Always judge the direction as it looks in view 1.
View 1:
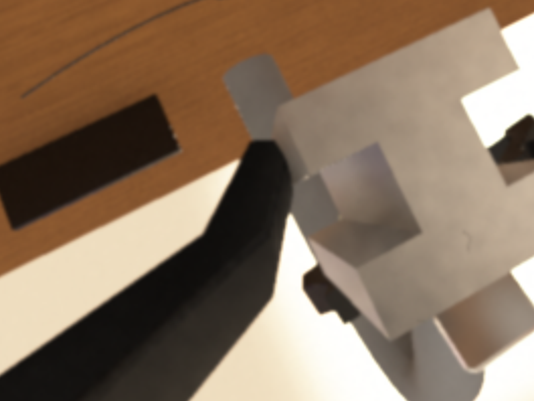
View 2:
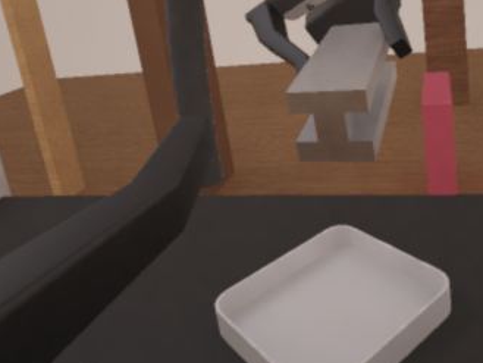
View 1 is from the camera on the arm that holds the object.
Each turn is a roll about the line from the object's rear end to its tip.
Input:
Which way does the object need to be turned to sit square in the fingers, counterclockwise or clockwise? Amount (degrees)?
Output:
27 degrees clockwise
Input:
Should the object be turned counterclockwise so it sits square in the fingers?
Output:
No
